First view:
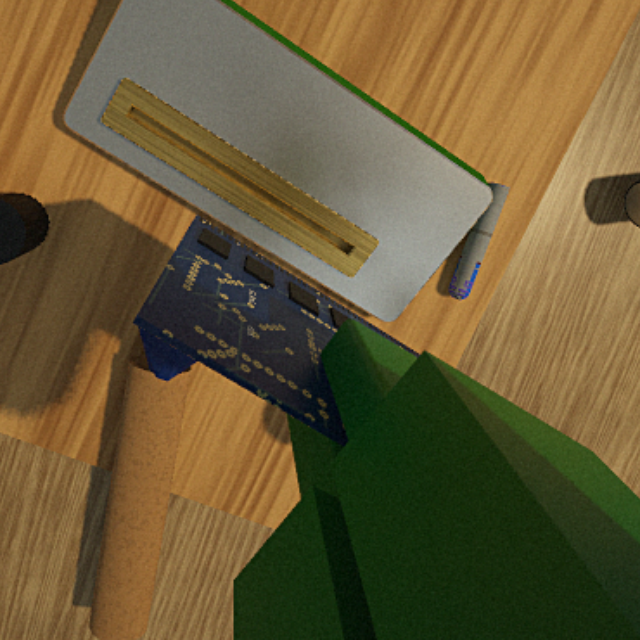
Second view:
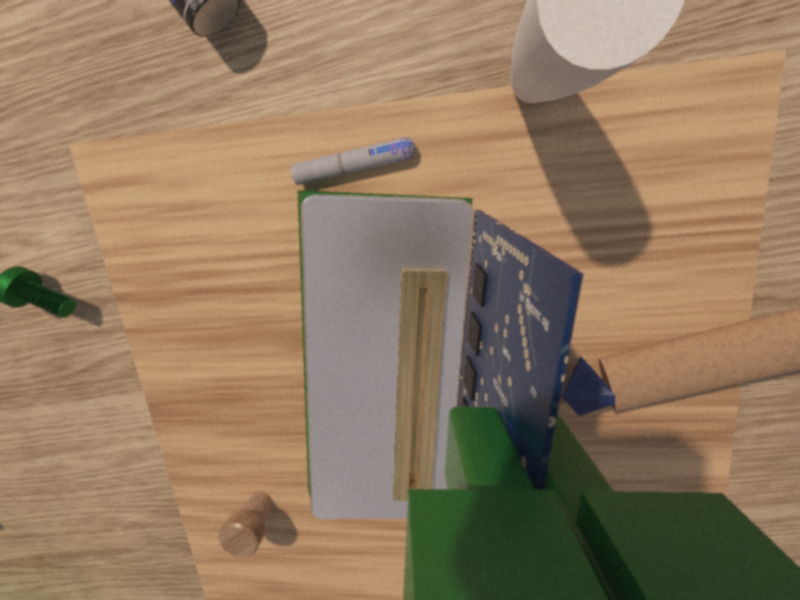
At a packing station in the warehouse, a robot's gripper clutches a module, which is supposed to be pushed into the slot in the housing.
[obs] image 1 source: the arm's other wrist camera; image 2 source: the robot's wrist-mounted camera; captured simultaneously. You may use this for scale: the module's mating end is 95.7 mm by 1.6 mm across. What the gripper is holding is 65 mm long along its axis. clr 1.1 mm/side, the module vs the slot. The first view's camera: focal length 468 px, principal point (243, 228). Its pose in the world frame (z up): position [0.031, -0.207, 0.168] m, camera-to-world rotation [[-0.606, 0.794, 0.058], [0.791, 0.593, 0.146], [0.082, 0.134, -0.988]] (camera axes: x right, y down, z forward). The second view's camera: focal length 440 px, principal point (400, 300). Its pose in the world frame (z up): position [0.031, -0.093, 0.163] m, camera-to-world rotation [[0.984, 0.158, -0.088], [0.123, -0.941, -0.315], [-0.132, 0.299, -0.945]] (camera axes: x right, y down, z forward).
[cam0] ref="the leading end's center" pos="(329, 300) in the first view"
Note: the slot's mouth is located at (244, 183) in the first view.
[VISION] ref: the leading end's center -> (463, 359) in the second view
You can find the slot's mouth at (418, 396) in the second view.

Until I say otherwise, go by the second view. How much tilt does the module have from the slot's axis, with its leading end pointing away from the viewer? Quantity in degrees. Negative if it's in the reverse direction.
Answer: -2
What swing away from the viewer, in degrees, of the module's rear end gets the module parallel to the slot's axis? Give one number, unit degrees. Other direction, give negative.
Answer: -2
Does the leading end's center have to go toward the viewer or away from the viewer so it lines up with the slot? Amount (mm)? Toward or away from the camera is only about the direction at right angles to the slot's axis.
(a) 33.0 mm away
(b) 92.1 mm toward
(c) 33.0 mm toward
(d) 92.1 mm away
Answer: a
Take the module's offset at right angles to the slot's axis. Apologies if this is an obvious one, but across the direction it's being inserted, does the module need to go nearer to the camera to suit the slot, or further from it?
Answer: further
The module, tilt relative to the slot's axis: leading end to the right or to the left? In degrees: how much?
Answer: Left, 1 degree
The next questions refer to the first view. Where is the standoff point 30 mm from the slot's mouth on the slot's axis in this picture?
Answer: (243, 202)
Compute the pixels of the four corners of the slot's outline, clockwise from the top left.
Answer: (132, 106), (353, 247), (347, 254), (127, 115)
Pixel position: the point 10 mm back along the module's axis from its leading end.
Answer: (333, 315)
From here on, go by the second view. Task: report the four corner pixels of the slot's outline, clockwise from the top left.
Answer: (419, 289), (428, 289), (417, 488), (409, 488)
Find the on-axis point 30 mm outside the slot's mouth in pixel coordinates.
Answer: (424, 438)
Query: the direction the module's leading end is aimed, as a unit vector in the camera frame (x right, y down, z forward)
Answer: [-0.06, -0.34, 0.94]
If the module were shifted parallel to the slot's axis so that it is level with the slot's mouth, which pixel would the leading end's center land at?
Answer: (445, 316)
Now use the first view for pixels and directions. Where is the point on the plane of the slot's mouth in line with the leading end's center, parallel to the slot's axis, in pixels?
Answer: (312, 255)
